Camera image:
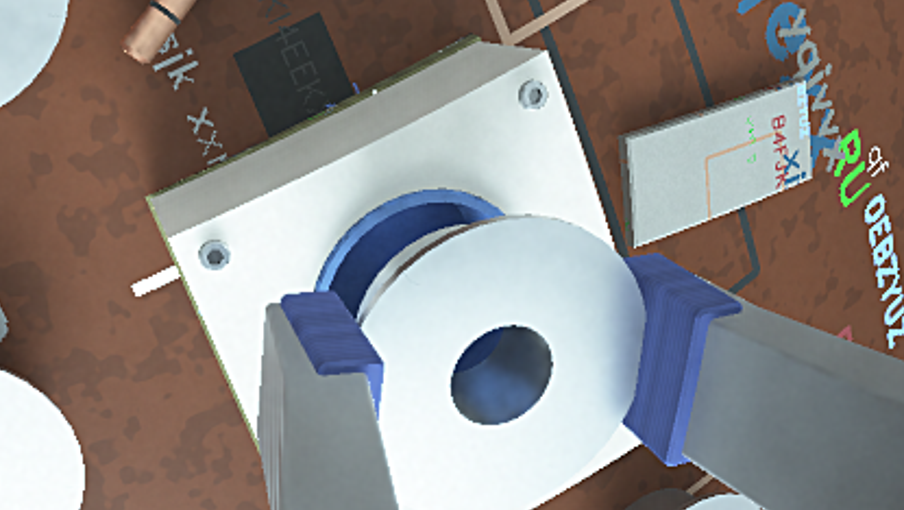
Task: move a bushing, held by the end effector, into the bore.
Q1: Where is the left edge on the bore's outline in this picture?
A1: (323, 316)
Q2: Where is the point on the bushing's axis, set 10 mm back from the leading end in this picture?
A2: (480, 351)
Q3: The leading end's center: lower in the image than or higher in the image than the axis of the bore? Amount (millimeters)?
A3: 0.0 mm
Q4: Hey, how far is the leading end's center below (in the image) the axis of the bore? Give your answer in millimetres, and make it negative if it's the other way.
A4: 0.0
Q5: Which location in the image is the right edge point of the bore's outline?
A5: (525, 296)
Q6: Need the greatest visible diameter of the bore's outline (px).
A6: 219
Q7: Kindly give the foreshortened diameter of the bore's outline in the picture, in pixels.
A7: 184
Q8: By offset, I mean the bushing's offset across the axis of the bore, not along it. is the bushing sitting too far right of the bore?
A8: yes
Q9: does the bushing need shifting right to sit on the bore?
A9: no
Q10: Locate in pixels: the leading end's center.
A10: (459, 328)
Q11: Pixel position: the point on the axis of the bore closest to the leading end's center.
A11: (453, 329)
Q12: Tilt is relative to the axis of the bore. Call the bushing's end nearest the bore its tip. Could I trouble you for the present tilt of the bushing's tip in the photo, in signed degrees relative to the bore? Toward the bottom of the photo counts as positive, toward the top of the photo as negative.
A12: -2°
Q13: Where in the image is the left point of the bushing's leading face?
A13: (353, 336)
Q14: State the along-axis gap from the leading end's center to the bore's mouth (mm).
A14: 11.5
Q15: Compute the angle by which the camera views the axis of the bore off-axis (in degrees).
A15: 28
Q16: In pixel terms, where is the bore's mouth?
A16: (427, 307)
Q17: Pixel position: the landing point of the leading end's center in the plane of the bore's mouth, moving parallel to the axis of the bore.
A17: (433, 306)
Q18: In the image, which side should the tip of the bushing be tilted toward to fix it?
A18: Left
